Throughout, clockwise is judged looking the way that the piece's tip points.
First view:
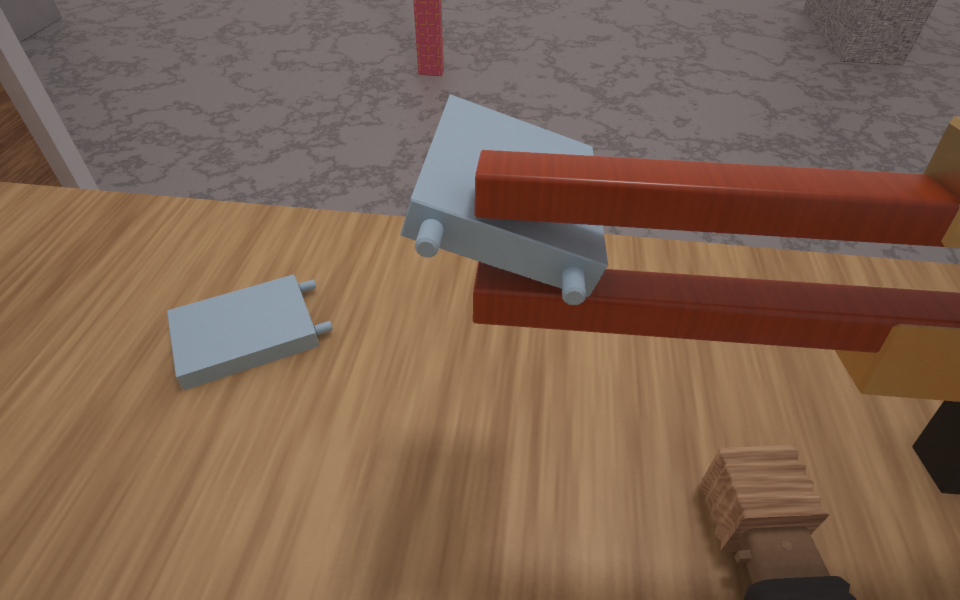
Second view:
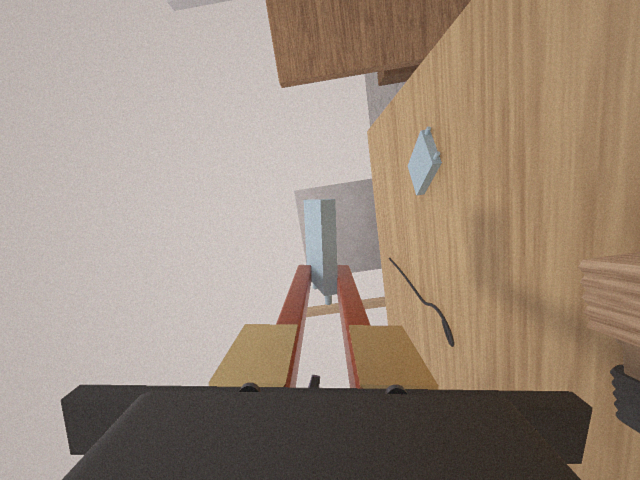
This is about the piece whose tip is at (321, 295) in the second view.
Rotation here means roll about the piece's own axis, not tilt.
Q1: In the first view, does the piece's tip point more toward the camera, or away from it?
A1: toward

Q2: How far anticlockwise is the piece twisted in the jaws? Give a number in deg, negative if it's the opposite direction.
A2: 18
